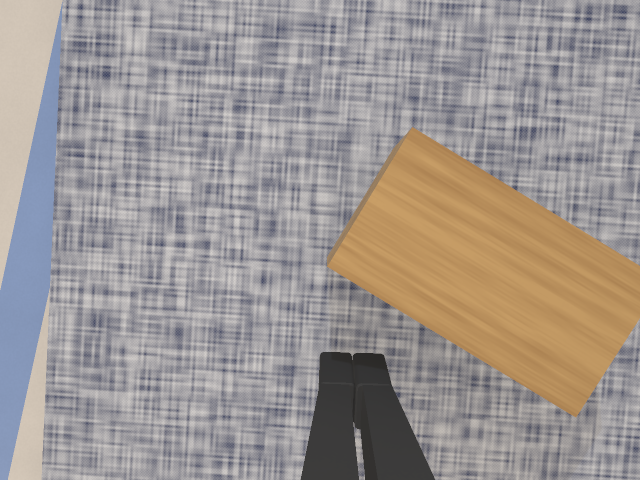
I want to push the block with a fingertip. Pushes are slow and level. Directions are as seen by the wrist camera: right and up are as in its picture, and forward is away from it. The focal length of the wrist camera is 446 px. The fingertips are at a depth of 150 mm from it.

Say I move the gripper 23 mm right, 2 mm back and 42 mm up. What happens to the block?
It slides, and turns clockwise by about 30° (seen from above).
